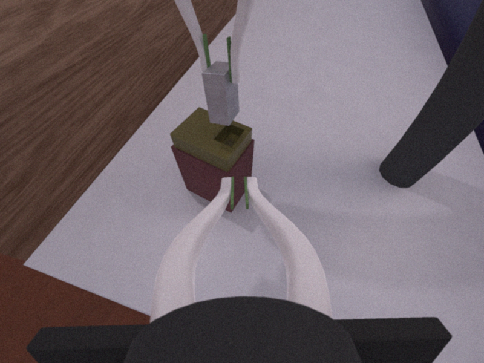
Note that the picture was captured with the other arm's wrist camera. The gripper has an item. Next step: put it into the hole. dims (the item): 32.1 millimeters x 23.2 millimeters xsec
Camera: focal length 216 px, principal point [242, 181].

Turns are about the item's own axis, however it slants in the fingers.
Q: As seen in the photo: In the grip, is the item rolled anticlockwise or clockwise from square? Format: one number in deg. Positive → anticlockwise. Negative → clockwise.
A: 10

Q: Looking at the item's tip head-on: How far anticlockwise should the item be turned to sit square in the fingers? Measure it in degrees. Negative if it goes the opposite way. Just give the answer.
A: 10

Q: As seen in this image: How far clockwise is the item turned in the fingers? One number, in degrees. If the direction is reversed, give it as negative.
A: -10
